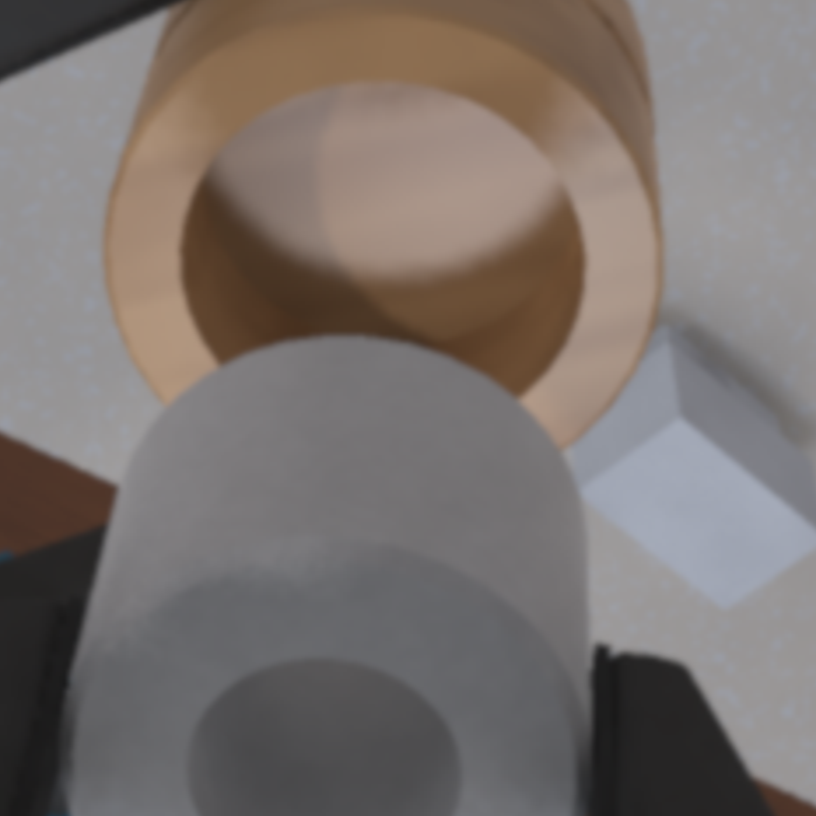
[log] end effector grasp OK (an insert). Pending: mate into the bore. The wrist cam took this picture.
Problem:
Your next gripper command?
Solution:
It's lined up and straight, so guide it straight in.
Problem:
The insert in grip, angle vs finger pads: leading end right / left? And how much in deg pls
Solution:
0°
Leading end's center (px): [350, 544]
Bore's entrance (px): [382, 266]
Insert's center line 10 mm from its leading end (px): [335, 675]
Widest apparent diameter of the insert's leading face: 474 px
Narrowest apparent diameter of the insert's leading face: 401 px
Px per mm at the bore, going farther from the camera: 15.8
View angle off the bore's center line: 29°
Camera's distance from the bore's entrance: 16.1 cm
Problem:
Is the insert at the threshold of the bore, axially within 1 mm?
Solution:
No
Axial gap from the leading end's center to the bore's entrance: 27.3 mm
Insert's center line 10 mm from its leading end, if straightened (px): [335, 675]
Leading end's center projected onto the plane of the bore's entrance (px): [382, 266]
